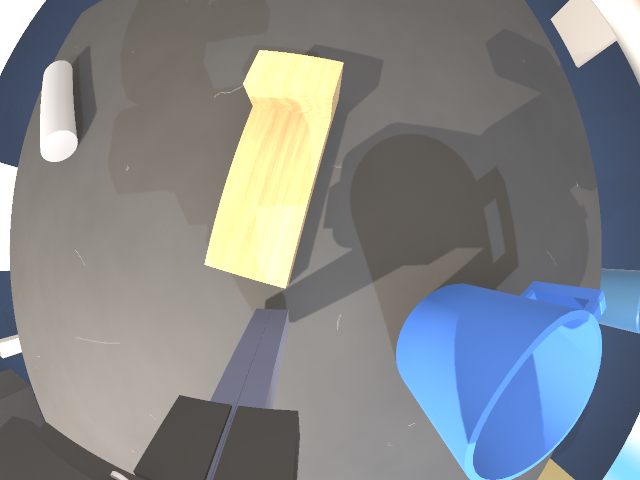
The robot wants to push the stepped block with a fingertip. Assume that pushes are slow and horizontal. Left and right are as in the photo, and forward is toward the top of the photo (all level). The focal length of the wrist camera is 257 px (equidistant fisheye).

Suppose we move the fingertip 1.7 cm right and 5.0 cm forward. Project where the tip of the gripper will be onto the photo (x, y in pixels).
(301, 233)

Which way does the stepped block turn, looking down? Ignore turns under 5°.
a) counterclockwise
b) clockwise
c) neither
a
